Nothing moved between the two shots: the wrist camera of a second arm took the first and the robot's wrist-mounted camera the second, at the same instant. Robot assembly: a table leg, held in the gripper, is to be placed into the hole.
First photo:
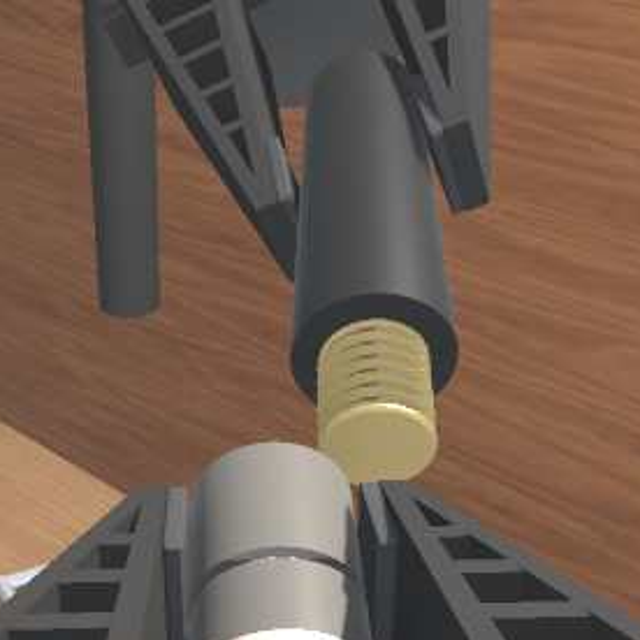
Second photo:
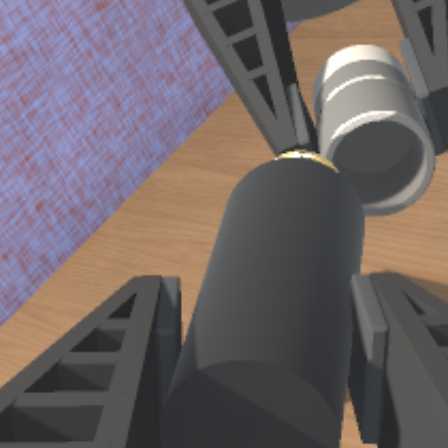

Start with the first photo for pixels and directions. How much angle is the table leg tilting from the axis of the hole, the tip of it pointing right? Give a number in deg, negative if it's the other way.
-5
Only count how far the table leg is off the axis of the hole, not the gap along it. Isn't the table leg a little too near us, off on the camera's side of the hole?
Yes
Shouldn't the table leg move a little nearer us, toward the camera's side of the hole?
No
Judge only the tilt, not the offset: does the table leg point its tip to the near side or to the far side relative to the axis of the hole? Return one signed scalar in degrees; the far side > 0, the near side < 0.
+6
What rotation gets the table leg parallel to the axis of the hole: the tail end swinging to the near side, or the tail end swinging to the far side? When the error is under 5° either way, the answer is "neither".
far side
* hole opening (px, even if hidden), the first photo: (270, 501)
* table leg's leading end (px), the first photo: (377, 450)
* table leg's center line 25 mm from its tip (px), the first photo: (371, 321)
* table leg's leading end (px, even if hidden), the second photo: (301, 191)
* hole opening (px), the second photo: (378, 166)
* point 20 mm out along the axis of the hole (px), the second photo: (390, 213)
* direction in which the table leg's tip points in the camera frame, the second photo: [0.15, -0.49, 0.86]
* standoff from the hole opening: 6 mm
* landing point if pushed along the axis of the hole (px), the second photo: (299, 178)
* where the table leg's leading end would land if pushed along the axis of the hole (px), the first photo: (382, 480)
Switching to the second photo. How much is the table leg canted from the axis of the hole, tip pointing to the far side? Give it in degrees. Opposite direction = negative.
+6
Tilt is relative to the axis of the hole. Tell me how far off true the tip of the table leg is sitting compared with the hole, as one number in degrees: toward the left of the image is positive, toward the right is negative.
-5°
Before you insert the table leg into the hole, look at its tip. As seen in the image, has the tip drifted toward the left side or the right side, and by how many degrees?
The right side, 5 degrees
